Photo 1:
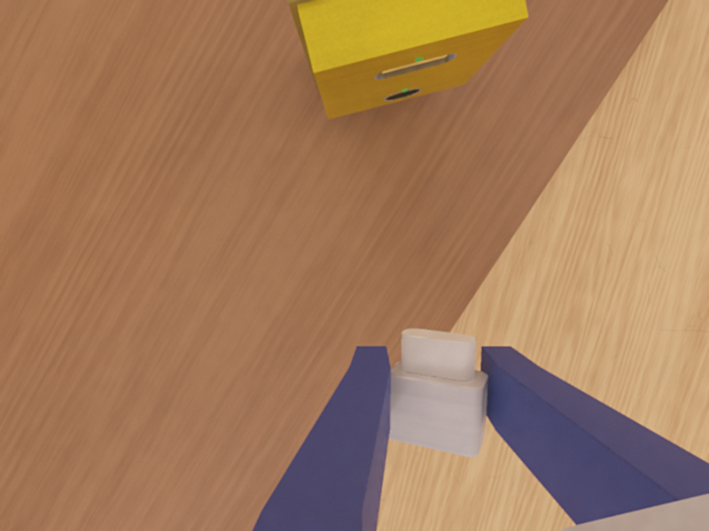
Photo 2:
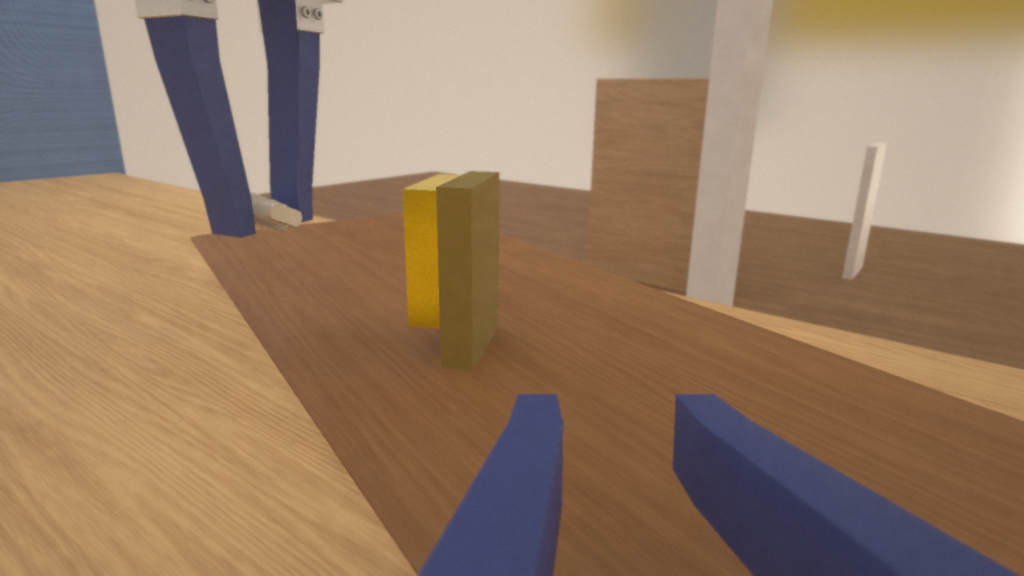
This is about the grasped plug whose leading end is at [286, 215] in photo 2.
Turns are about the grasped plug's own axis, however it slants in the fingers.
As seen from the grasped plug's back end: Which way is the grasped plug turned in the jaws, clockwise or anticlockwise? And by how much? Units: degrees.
Anticlockwise, 24 degrees
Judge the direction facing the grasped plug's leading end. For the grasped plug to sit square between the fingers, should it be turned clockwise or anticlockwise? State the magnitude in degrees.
Anticlockwise, 24 degrees
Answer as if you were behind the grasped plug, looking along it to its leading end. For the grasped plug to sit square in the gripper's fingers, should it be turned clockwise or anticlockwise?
Clockwise
